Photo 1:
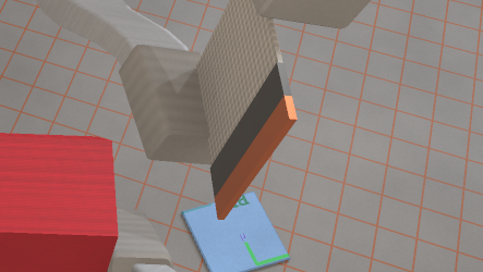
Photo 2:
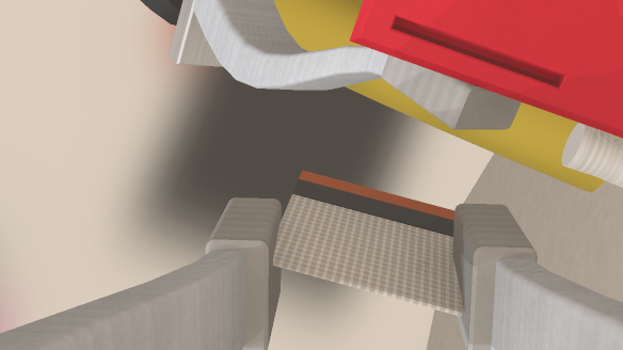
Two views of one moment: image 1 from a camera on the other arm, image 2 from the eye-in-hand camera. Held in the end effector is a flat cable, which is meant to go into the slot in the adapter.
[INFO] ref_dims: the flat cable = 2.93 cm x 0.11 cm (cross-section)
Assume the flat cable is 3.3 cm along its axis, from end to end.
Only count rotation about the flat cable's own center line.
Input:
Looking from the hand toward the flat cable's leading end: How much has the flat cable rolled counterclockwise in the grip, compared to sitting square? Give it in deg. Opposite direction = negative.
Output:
-12.1
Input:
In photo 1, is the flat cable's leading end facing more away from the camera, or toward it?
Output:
toward
